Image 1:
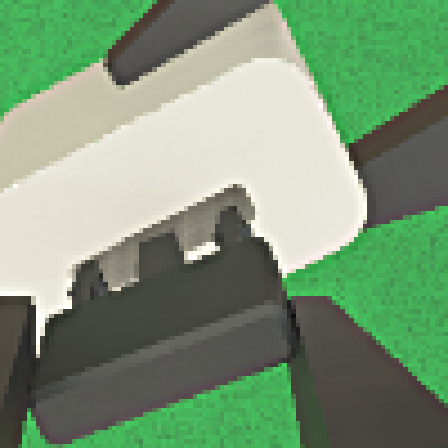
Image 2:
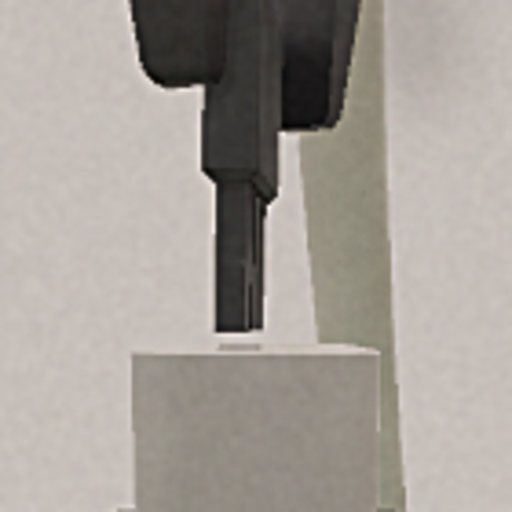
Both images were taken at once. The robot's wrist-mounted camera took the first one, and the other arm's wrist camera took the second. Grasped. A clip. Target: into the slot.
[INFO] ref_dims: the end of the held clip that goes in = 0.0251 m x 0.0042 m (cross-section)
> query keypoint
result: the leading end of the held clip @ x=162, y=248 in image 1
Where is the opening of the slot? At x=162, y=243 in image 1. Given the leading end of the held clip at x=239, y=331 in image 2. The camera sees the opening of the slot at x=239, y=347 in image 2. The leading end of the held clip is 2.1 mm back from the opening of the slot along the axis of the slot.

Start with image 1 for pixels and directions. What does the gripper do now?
Twist the clip 6° counterclockwise, as seen from its rear end. Then guide it straight in.
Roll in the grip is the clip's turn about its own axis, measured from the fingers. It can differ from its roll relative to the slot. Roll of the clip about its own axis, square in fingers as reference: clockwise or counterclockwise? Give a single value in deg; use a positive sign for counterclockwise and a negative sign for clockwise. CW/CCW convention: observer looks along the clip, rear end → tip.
+23
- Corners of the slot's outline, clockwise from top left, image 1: x=65, y=269, x=241, y=180, x=260, y=216, x=86, y=303
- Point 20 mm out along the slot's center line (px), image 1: x=162, y=303
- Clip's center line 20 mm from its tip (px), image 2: x=243, y=174
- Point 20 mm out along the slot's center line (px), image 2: x=239, y=191
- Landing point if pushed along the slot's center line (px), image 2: x=239, y=347
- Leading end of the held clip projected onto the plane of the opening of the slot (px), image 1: x=162, y=243
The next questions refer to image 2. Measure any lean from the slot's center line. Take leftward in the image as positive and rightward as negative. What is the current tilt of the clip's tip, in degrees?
2°
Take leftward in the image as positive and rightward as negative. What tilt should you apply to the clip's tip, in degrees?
-2°
